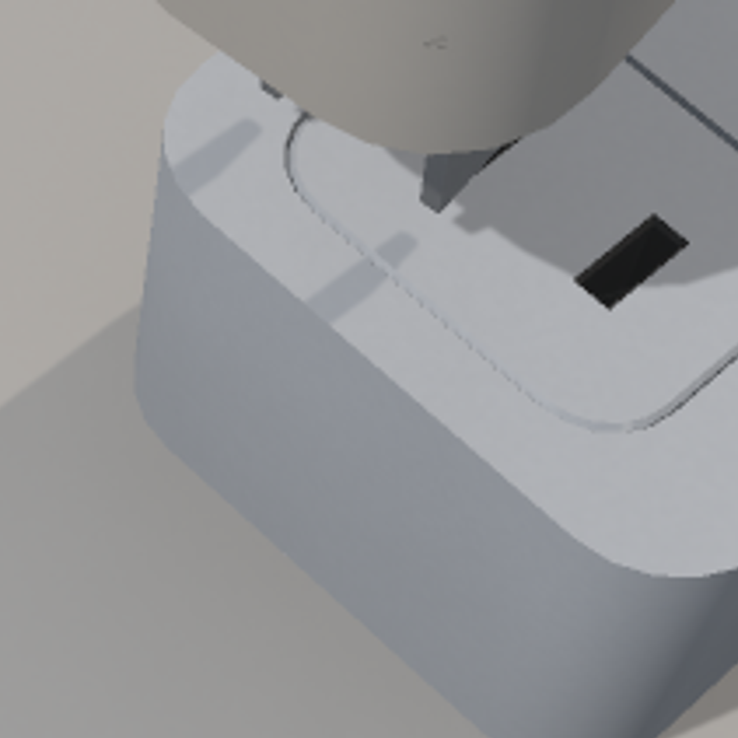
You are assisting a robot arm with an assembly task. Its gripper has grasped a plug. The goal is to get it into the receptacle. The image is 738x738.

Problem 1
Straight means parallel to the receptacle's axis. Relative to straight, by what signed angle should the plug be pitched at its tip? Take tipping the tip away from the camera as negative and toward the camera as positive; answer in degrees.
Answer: +8.7°

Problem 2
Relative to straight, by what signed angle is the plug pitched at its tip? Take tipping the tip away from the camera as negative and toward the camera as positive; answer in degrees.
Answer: -8.7°

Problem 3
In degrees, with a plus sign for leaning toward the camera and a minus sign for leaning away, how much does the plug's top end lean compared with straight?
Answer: +8.7°

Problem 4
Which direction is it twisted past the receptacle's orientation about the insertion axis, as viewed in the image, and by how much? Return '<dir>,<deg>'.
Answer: counterclockwise,5.3

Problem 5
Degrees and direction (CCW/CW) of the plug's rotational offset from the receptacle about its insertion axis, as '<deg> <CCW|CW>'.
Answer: 5.3 CCW

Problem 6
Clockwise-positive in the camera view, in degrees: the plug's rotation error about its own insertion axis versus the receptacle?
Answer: -5.3°

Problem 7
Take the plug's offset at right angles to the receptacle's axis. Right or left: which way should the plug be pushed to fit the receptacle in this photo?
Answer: It should be pushed to the right.

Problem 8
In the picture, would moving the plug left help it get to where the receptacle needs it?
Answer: No

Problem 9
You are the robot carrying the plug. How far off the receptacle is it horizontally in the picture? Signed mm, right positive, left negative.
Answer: -12 mm

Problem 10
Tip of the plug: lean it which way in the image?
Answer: Left

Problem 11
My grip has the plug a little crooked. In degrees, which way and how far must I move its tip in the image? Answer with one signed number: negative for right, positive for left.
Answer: 4.1°

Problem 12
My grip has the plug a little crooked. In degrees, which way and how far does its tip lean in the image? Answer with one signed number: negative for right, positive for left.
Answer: -4.1°
